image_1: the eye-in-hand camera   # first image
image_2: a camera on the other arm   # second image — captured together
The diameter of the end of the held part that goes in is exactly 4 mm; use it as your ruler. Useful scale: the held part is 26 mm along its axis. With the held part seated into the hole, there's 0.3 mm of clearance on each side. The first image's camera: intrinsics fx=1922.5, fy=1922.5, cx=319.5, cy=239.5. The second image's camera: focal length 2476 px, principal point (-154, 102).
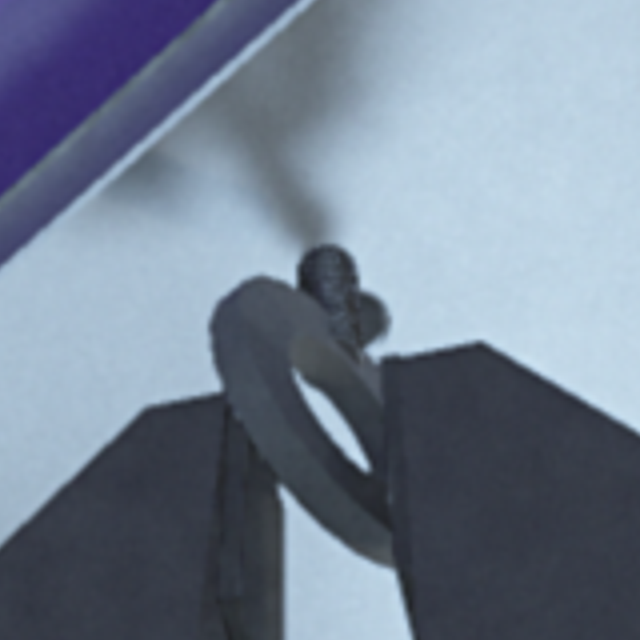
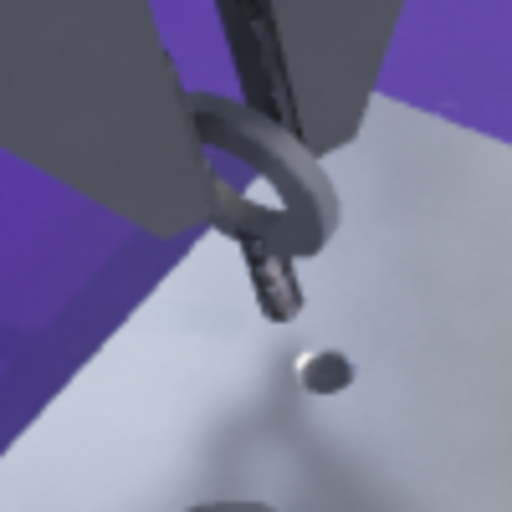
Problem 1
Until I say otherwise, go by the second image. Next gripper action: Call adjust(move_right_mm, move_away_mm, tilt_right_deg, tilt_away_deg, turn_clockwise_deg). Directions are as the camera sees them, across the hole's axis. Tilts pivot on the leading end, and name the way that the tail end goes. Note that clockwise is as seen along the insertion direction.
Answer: adjust(3.2, -5.1, 8, 3, 0)
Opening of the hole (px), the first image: (351, 324)
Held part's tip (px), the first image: (327, 270)
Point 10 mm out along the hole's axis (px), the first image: (378, 400)
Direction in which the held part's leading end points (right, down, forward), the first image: [-0.01, -0.45, 0.89]
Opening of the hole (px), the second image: (325, 371)
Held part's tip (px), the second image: (282, 306)
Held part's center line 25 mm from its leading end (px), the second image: (223, 118)
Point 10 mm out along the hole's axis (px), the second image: (319, 294)
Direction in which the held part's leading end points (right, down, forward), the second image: [0.31, 0.67, 0.67]
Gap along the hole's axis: 3.2 mm
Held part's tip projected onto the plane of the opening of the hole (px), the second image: (284, 330)
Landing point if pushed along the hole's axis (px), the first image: (319, 248)
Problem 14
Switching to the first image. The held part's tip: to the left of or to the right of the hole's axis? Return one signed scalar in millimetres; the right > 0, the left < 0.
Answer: -0.3
